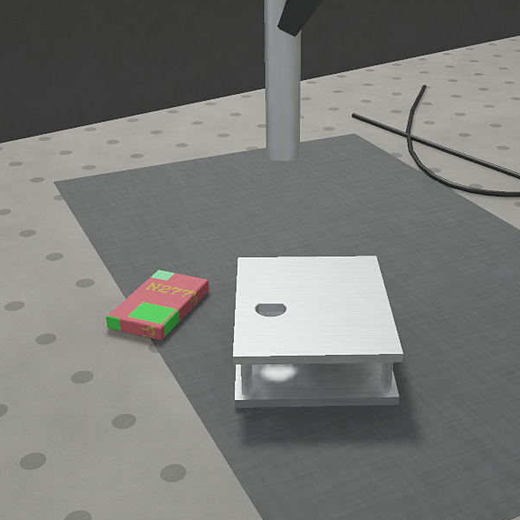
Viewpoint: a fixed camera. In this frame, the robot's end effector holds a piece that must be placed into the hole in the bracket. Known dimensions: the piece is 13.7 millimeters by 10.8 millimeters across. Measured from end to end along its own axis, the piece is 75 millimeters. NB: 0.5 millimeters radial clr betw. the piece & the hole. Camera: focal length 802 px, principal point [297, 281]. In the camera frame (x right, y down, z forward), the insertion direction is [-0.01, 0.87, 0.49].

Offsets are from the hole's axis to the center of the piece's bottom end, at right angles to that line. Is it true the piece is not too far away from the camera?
Yes

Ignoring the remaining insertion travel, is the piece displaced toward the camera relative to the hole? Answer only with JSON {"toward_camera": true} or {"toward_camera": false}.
{"toward_camera": true}

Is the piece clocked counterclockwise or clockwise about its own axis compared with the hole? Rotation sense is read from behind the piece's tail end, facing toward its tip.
counterclockwise

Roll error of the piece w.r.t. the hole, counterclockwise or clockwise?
counterclockwise

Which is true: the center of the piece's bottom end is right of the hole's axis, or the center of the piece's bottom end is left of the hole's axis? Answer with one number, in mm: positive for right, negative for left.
5.6

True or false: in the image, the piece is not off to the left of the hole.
True

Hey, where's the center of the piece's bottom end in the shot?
[282, 155]

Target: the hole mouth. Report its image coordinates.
[270, 308]

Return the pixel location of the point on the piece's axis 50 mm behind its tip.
[282, 28]

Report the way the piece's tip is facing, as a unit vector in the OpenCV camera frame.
[-0.01, 0.87, 0.49]

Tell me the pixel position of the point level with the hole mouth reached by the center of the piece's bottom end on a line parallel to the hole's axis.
[282, 328]
